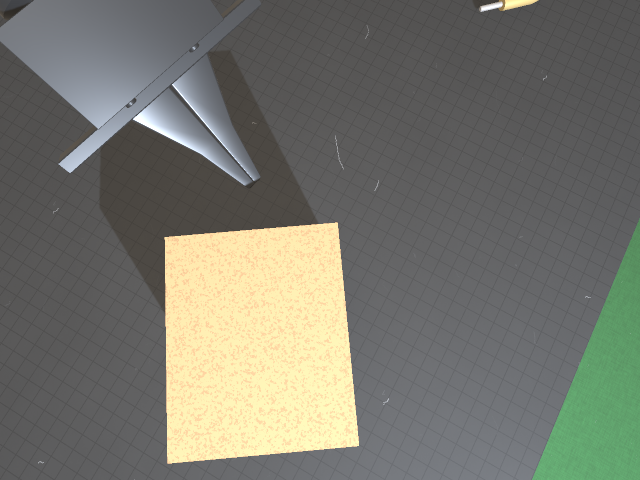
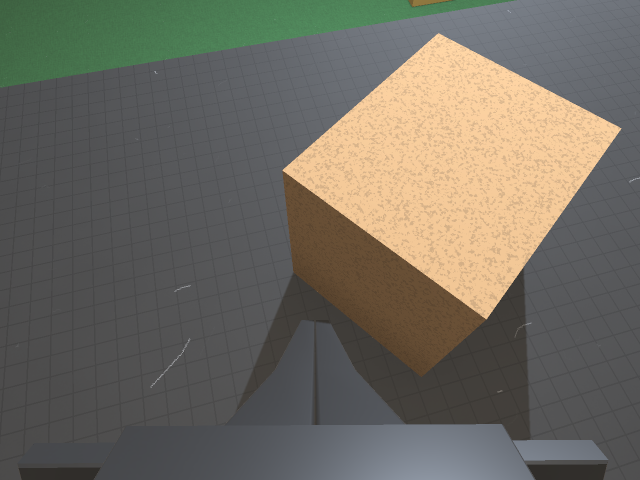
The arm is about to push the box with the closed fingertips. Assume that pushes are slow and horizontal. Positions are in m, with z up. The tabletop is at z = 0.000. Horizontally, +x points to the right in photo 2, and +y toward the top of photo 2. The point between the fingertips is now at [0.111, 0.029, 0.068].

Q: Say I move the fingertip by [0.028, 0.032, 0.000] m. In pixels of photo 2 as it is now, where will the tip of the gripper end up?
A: [390, 243]

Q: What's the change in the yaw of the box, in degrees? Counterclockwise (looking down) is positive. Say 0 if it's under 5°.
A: 0

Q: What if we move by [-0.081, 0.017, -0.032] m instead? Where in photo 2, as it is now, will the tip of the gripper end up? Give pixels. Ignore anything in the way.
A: [119, 310]

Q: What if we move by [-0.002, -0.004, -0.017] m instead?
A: [309, 351]

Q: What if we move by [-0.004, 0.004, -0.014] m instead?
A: [303, 326]
